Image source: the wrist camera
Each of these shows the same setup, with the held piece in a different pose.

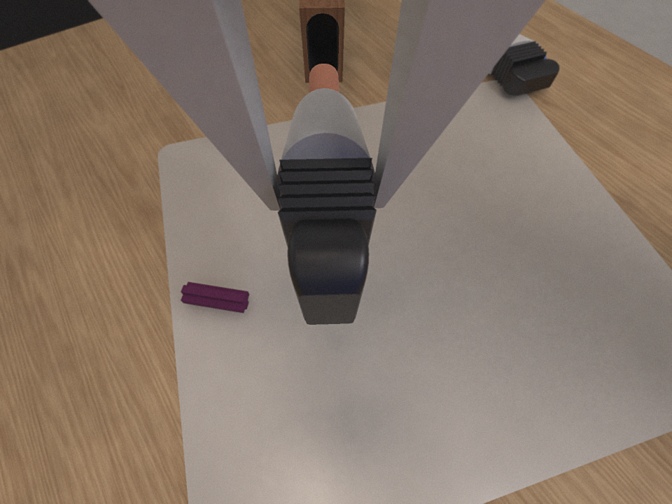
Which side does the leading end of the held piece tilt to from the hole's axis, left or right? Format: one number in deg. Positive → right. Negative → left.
0
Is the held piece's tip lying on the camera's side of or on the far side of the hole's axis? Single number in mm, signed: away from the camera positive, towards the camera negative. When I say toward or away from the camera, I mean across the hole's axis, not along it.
0.0
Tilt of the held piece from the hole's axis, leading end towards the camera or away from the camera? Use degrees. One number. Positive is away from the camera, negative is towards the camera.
0
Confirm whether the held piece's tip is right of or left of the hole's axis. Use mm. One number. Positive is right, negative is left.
0.0
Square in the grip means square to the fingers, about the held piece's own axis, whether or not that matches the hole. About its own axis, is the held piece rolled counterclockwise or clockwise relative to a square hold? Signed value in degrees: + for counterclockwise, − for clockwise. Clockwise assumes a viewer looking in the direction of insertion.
0
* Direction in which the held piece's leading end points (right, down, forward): [-0.03, -0.92, 0.38]
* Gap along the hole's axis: 22.4 mm

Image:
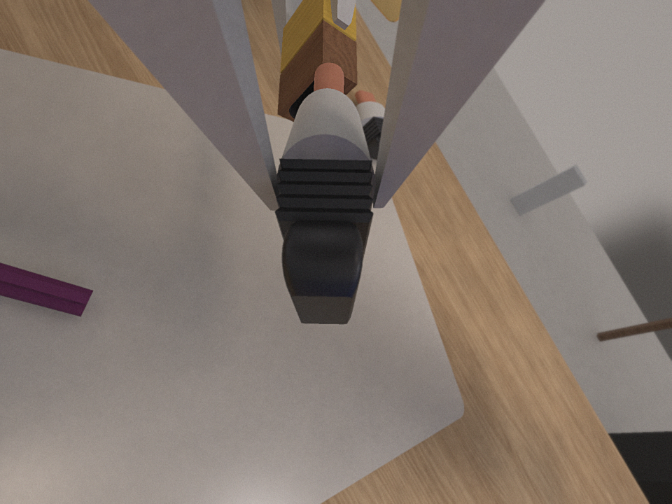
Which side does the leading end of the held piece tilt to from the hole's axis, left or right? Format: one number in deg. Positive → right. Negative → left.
1
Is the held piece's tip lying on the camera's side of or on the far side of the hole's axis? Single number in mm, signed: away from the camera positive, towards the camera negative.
-9.7
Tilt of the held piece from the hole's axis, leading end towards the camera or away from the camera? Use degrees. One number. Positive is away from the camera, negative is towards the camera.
2
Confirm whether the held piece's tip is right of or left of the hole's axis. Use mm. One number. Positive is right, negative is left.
5.3
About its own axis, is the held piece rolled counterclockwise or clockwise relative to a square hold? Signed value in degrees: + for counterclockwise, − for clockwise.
0
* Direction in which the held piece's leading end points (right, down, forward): [0.02, -0.93, 0.37]
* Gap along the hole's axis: 4.6 mm

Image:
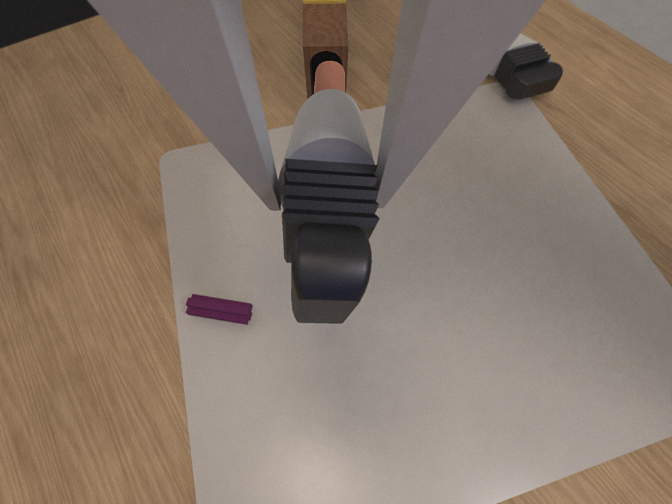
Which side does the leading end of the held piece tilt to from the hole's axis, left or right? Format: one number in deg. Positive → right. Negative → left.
2
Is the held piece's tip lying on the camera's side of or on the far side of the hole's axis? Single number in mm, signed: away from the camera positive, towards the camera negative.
-7.6
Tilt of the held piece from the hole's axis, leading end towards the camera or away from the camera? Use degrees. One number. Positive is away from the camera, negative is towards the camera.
0
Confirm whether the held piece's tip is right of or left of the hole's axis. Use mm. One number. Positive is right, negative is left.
0.6
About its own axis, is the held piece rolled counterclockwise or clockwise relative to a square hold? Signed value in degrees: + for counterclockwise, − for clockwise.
-6
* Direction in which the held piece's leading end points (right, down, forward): [0.01, -0.94, 0.34]
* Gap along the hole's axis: 10.8 mm

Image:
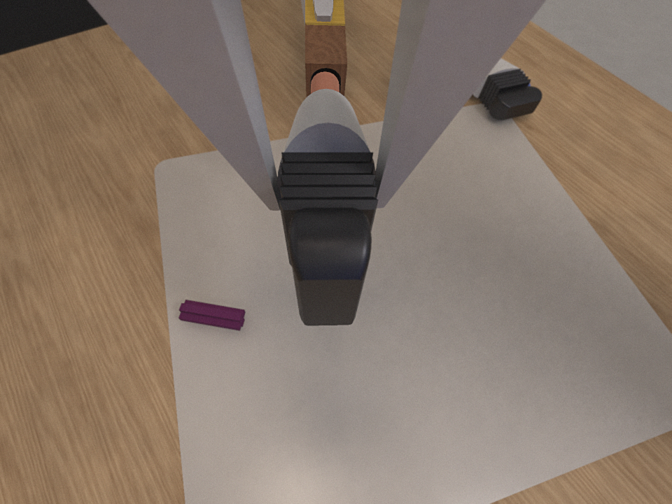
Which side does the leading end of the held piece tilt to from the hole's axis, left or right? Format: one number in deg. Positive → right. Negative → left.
0
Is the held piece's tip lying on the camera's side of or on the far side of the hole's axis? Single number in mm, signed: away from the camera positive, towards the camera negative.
-10.6
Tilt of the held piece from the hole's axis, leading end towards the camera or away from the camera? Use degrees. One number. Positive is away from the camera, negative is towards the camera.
6
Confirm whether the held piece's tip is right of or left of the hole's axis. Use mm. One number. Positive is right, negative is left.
-0.3
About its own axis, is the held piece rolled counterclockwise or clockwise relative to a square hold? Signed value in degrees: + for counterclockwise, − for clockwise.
-2
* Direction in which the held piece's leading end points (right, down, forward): [-0.03, -0.88, 0.47]
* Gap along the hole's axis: 13.1 mm

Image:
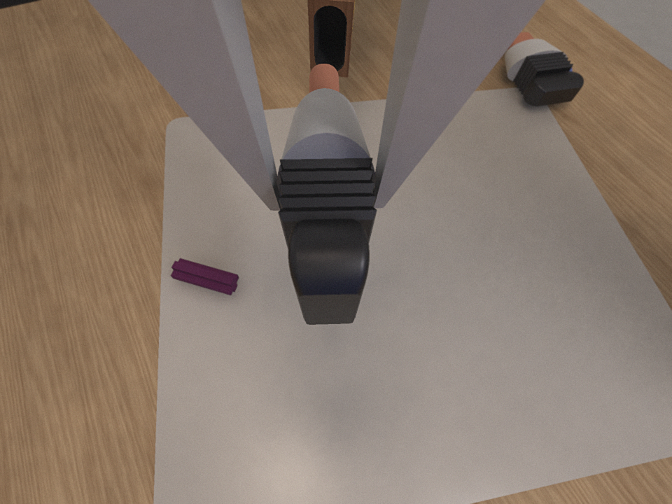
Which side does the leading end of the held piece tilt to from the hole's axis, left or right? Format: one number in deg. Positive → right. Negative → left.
-6
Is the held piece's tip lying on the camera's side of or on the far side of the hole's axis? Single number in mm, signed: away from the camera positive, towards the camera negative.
2.5
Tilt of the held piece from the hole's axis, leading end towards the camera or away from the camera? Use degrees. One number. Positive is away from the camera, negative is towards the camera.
3
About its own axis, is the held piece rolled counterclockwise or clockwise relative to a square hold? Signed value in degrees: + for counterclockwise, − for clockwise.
0
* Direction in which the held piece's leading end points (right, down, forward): [-0.03, -0.92, 0.38]
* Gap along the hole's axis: 22.4 mm

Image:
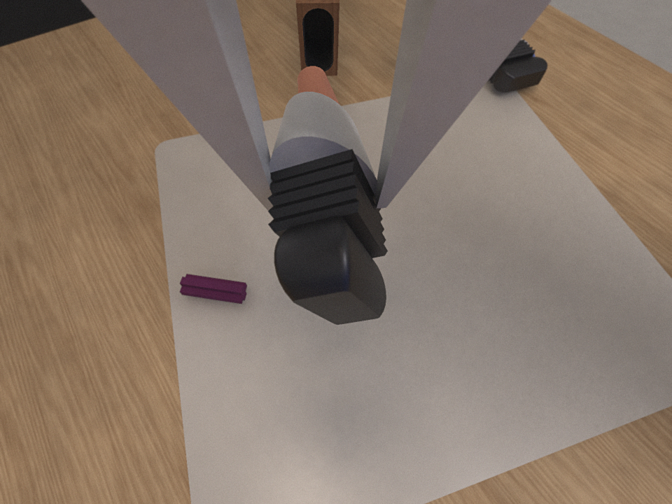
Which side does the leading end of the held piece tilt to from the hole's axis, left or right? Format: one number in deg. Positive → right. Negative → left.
-3
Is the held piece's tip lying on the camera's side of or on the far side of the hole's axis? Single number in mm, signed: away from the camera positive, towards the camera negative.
-2.9
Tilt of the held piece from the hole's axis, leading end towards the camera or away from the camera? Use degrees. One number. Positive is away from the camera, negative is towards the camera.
0
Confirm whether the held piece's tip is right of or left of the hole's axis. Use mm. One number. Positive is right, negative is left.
-0.1
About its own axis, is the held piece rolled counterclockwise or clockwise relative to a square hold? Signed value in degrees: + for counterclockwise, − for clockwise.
19
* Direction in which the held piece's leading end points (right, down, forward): [-0.09, -0.92, 0.39]
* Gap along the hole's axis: 30.1 mm

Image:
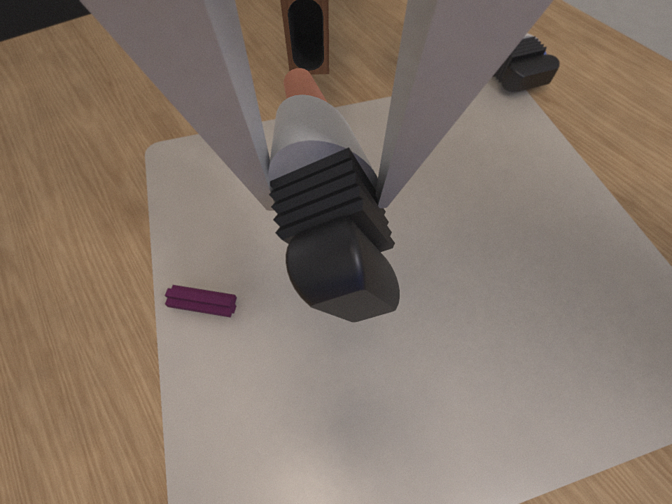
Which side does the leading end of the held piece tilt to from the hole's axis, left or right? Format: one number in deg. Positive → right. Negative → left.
-10
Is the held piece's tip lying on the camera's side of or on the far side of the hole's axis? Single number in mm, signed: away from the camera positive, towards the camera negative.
8.5
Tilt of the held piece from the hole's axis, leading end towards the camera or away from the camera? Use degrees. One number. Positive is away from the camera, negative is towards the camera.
1
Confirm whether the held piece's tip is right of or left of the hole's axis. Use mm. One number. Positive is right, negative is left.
0.2
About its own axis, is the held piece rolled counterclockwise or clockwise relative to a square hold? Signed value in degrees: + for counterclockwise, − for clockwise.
22
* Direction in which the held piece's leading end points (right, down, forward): [-0.20, -0.90, 0.37]
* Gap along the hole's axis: 18.7 mm
